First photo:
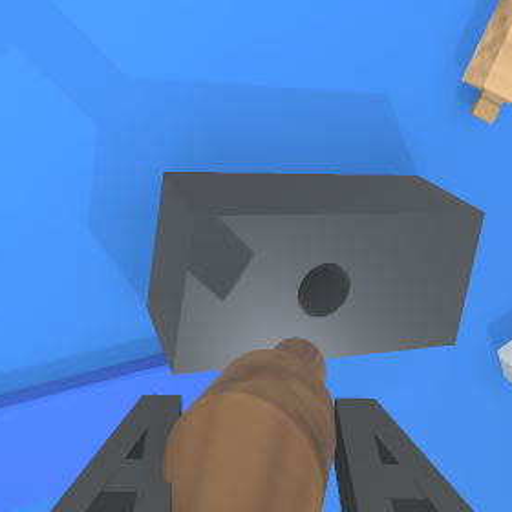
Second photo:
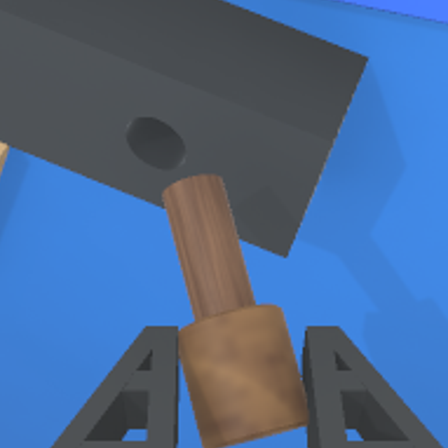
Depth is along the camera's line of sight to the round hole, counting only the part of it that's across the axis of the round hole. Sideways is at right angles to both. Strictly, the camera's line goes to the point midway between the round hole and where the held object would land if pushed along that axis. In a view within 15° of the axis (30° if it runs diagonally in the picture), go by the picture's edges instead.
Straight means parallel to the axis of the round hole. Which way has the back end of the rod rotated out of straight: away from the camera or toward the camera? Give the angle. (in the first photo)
Toward the camera, 40°
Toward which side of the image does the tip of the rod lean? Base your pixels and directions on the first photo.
Right
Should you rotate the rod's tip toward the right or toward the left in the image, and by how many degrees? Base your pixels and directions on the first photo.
Toward the left, 14°
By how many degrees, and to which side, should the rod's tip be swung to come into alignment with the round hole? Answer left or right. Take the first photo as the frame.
14 degrees, left
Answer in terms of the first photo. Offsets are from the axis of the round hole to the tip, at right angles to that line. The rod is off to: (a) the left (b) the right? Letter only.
a
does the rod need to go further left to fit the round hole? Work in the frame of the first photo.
no
